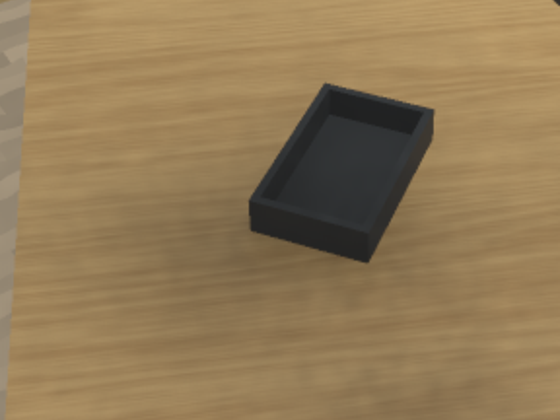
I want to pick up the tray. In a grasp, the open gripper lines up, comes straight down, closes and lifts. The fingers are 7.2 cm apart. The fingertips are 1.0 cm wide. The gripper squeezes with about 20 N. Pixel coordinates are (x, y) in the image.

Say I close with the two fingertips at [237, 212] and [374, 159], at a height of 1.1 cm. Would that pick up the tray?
Yes.
